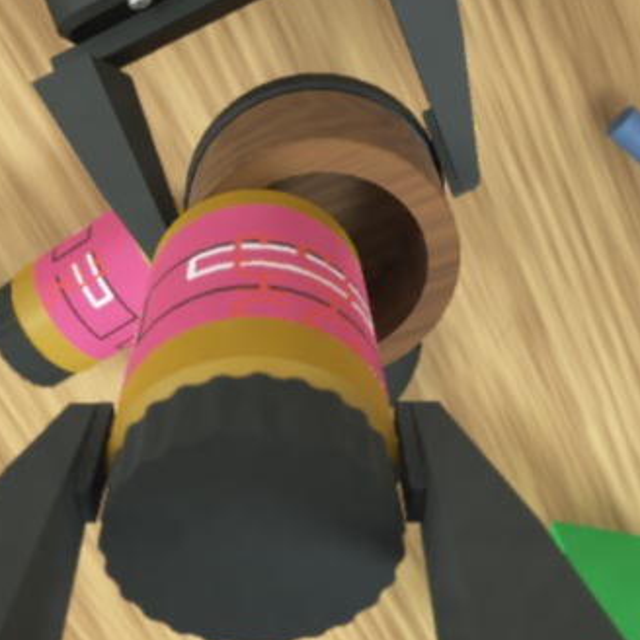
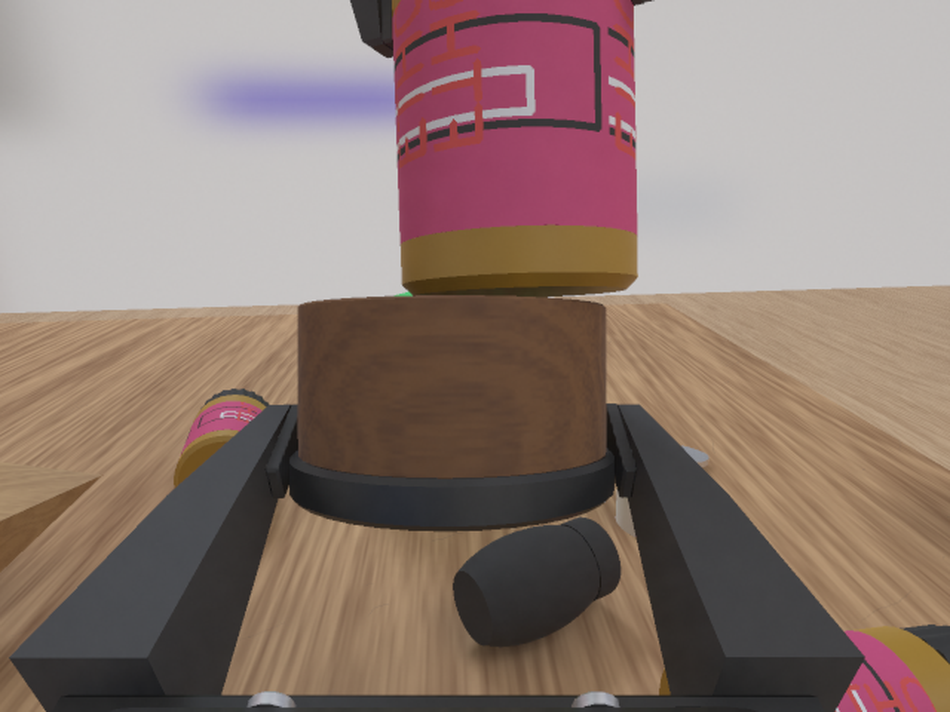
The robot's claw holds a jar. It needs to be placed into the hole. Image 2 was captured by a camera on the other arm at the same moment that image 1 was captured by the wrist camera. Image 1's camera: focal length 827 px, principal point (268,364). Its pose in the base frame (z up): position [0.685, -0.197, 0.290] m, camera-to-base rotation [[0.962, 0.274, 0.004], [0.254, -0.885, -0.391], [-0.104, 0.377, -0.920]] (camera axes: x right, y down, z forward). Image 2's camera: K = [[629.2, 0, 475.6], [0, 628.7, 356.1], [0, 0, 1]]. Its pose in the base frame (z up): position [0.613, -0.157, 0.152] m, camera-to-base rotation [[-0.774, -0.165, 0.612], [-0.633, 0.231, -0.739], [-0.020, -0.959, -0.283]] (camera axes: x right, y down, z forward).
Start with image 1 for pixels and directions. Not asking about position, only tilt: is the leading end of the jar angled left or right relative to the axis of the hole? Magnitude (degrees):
Left, 0.6°
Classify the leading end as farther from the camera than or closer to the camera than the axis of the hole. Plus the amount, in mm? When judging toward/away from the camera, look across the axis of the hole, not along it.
Farther, 0.7 mm
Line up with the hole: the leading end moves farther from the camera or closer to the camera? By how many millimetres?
Closer, 0.7 mm
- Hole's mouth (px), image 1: (319,273)
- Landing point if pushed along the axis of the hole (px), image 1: (256,277)
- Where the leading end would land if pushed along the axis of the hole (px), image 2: (518,306)
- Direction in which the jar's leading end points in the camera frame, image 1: [-0.01, -0.57, 0.82]
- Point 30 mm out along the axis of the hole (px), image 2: (452,148)
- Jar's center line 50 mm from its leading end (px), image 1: (253,443)
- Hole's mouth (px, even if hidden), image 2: (453,307)
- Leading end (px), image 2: (518,293)
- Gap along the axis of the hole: 2.3 mm
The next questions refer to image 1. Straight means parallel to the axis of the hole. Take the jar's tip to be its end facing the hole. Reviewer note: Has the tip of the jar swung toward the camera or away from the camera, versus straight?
The tip has swung 2.4° away from the camera.
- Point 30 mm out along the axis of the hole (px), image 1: (327,361)
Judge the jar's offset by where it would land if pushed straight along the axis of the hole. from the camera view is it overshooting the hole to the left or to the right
to the left
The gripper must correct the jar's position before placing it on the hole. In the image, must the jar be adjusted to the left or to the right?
To the right
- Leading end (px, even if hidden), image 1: (256,283)
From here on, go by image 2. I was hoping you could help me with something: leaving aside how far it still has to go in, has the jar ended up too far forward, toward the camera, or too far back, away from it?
forward
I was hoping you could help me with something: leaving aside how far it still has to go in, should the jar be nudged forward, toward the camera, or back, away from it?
back
